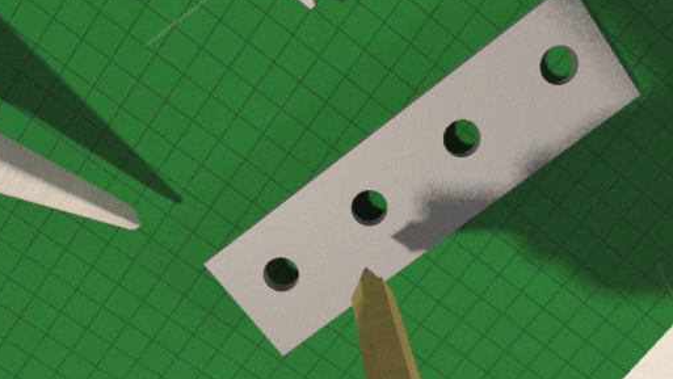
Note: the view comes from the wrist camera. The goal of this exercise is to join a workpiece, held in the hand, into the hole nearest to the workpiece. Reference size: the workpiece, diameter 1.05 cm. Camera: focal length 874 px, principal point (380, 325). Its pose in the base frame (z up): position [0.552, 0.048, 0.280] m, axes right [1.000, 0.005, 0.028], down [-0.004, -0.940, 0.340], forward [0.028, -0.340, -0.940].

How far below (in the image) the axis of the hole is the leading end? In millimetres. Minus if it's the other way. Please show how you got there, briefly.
Leading end at (366, 269), hole at (369, 208)
Gap along the axis ≈ 32.2 mm
Pushed straight in, it lands at (364, 239)
Its miss has a component of 31.6 px down in the image
Scale that way ≈ 3.24 px/mm
Offset = 31.6 / 3.24 = 9.8 mm
=> +9.8

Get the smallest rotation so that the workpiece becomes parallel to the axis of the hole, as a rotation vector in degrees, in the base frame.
[-1, -3, 0]

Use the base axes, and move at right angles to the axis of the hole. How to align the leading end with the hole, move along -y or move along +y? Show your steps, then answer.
Move right ≈ 1.5 mm, along [1.00, 0.01, 0.00]
Move down in the image ≈ -9.7 mm, along [0.01, -1.00, 0.00]
y: 1.5 × 0.01 + -9.7 × -1.0 = 9.7 mm
=> +y

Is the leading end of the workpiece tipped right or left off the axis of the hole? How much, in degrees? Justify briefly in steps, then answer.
Leading end at (366, 269)
50 mm back along its center line: (382, 339)
If it were straight, that would be at (368, 334)
The difference has a component of 14.1 px right
At about 4.63 px/mm, that's 14.1 / 4.63 = 3.0 mm
Its rear end leans asin(3.0 / 50) = 3° that way, so its leading end points left
=> left, 3 degrees

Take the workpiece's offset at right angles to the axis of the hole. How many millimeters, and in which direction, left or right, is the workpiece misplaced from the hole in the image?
1.5 mm, left

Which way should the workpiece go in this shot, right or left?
It should go right.

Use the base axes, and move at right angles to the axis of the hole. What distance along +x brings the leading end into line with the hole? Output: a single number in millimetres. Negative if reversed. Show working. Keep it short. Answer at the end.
Move right ≈ 1.5 mm, along [1.00, 0.01, 0.00]
Move down in the image ≈ -9.7 mm, along [0.01, -1.00, 0.00]
x: 1.5 × 1.0 + -9.7 × 0.01 = 1.4 mm
=> +1.4

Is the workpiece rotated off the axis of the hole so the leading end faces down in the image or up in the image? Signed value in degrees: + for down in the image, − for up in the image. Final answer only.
-1

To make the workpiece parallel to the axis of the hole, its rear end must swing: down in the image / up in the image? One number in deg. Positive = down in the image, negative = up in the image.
-1
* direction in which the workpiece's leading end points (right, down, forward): [-0.09, -0.36, 0.93]
